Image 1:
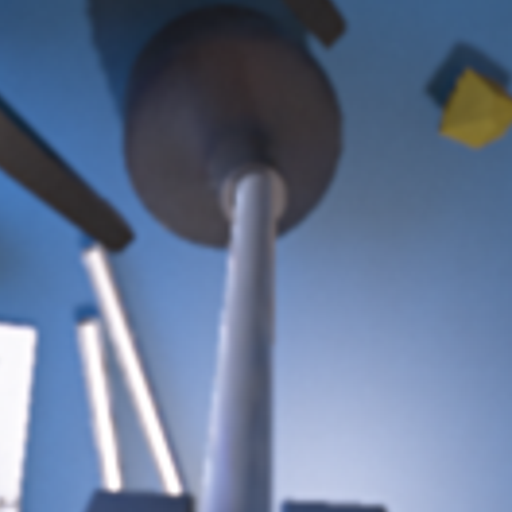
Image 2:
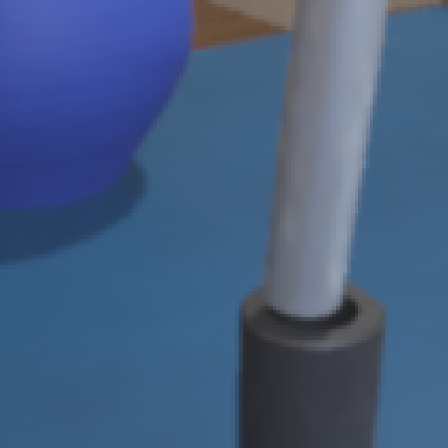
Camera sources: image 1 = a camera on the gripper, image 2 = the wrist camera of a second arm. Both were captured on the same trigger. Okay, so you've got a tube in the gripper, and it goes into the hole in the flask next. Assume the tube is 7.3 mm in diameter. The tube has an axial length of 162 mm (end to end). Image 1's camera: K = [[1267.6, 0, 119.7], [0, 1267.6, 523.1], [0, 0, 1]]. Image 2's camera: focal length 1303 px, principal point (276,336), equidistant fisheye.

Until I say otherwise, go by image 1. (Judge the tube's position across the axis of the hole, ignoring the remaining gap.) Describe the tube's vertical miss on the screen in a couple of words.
Too far up
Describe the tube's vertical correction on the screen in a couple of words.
Move it down
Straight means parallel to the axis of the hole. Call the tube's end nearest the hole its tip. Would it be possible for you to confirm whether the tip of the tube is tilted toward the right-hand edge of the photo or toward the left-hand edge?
It is tilted toward the right-hand edge.
